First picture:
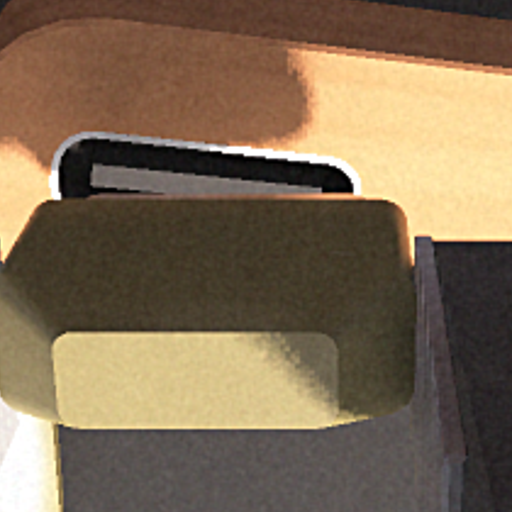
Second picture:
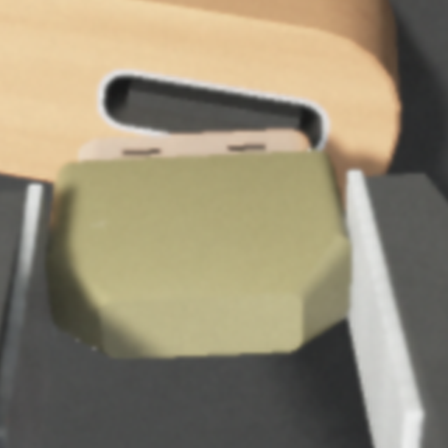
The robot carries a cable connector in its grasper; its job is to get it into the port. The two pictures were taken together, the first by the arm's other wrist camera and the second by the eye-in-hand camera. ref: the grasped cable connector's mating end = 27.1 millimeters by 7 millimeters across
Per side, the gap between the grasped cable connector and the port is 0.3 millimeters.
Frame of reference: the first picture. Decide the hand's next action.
Tilt the cable connector's back end 8.1° right, pivoting on its leading end. Twist it 9.2° clockwise, as seen from its back end. Shift the cable connector 1.0 mm left. Then slide it straight in.
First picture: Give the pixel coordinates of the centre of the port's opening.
x=208, y=189
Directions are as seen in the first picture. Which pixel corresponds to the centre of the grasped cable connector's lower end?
x=227, y=231
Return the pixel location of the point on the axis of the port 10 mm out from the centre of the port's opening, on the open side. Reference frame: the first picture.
x=215, y=228
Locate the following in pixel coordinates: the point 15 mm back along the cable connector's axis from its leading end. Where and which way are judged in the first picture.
x=213, y=299
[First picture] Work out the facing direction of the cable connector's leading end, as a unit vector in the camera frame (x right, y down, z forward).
[0.00, -0.41, 0.91]
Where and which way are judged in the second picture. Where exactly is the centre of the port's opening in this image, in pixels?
x=212, y=114
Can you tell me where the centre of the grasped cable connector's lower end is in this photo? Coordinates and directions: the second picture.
x=194, y=158
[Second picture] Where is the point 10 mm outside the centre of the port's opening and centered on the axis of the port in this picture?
x=203, y=159
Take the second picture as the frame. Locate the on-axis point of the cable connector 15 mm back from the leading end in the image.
x=197, y=237
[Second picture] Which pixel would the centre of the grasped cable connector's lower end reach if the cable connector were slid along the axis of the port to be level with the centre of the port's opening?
x=204, y=113
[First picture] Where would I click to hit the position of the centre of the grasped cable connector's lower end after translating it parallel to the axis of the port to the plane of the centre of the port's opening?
x=219, y=191
